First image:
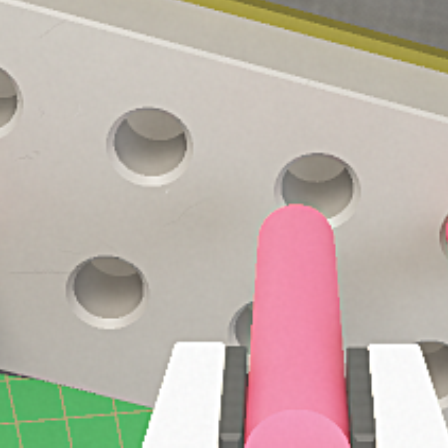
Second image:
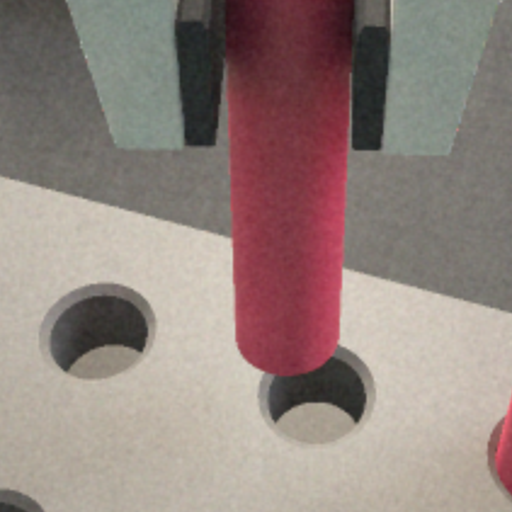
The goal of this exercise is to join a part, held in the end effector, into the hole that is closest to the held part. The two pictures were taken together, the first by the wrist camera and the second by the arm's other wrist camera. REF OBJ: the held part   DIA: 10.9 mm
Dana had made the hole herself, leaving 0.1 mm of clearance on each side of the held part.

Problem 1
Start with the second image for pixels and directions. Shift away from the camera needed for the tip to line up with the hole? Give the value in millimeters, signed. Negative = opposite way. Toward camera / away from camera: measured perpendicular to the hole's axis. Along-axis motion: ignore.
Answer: 0.1
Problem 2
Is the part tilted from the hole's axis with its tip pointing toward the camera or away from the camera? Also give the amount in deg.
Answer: 9 degrees toward
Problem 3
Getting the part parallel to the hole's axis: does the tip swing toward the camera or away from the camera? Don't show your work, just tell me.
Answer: away
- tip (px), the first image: (296, 241)
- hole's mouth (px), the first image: (317, 192)
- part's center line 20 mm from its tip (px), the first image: (296, 309)
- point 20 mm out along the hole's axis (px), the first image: (320, 269)
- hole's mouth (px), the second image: (317, 393)
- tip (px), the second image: (287, 333)
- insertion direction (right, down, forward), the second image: [-0.07, 0.69, 0.72]
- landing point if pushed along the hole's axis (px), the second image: (287, 394)
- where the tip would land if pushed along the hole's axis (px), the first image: (295, 193)
